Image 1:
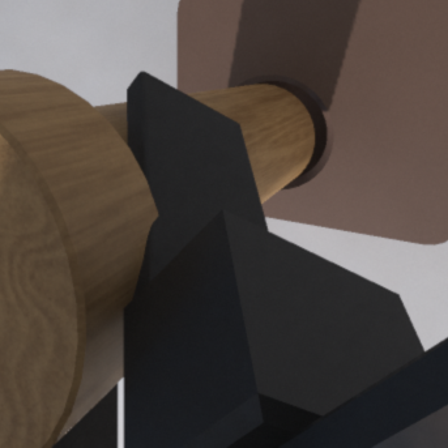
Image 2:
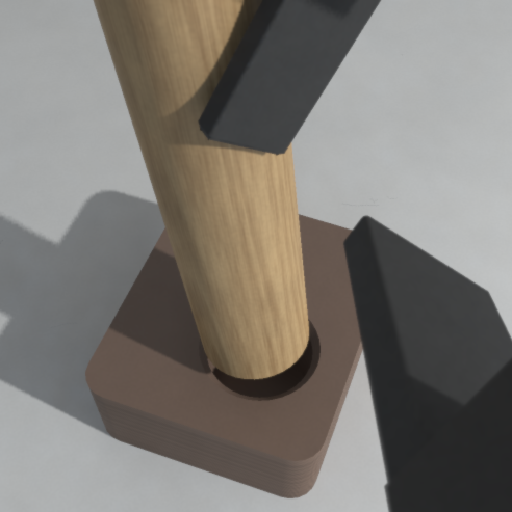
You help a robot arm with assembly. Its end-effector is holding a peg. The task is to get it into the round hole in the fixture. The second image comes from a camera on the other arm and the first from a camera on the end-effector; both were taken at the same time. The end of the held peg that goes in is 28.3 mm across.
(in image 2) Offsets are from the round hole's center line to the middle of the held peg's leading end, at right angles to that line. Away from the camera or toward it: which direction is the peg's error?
Toward the camera.
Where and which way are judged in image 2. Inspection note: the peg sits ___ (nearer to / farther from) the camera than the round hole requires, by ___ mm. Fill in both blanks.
Nearer to, 0.6 mm
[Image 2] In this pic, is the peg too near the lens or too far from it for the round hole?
Too near
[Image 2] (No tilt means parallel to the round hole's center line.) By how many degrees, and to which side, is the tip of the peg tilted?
7° to the right
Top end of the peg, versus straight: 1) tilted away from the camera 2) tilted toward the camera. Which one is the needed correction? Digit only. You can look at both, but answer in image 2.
2
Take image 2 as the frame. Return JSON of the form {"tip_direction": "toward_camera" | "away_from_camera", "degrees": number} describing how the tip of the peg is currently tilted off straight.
{"tip_direction": "toward_camera", "degrees": 3}
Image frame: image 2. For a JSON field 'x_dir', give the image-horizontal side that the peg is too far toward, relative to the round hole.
left
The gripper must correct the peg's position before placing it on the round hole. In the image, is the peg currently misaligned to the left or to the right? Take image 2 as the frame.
To the left
